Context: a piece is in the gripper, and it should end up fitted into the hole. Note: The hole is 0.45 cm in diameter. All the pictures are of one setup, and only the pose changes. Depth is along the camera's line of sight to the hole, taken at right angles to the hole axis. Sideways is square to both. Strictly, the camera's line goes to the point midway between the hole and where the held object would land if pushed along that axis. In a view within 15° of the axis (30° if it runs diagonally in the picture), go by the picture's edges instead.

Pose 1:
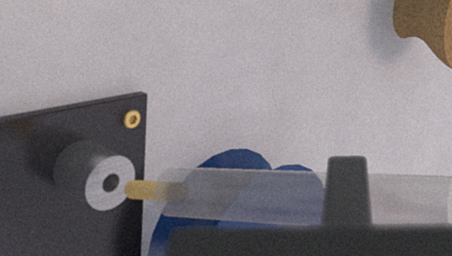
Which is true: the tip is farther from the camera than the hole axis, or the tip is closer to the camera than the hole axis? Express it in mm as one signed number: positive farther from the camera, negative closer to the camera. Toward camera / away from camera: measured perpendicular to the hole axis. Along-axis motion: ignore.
-1.2
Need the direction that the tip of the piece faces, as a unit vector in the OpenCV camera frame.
[-0.90, 0.05, 0.44]

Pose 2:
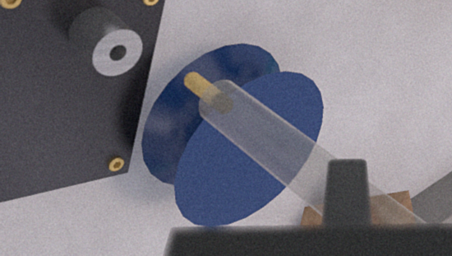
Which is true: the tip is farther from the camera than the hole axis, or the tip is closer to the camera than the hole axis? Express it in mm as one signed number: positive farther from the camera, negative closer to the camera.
3.8
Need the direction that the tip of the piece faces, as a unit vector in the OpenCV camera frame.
[-0.69, -0.39, 0.61]

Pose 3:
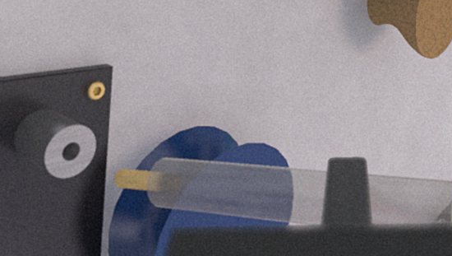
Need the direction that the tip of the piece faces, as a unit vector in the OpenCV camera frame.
[-0.92, 0.00, 0.39]

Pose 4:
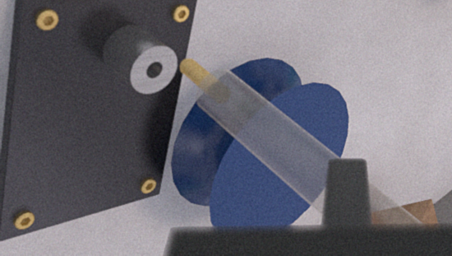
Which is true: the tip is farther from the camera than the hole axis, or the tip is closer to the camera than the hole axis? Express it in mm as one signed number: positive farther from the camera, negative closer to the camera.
-3.4
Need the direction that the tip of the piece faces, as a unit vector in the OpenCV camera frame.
[-0.69, -0.45, 0.56]

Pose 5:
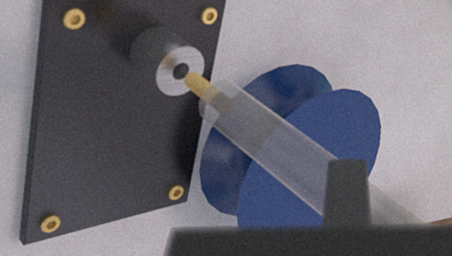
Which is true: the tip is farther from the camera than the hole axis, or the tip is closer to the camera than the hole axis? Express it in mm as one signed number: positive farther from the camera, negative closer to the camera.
0.0
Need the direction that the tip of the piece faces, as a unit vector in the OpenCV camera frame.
[-0.69, -0.39, 0.61]

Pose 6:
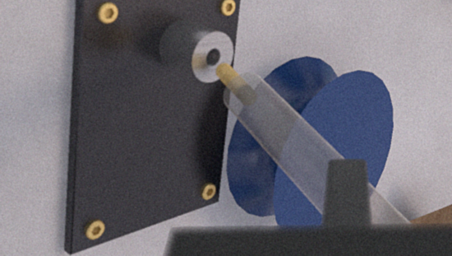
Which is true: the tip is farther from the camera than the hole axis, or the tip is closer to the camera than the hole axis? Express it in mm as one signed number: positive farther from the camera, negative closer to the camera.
1.4
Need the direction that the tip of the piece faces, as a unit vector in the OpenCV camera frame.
[-0.57, -0.44, 0.70]

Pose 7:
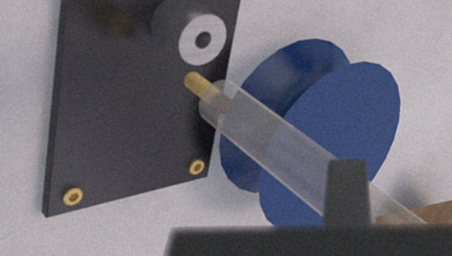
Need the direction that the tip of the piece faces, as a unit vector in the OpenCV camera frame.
[-0.69, -0.39, 0.61]

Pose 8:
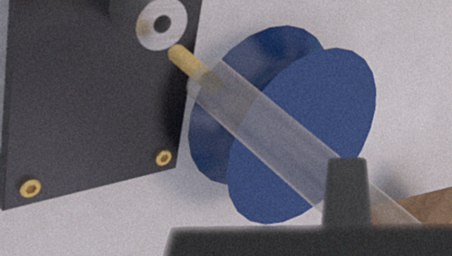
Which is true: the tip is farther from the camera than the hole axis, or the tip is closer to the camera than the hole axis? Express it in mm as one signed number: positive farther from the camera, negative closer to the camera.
2.1
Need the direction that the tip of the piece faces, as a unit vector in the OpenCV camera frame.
[-0.72, -0.51, 0.47]
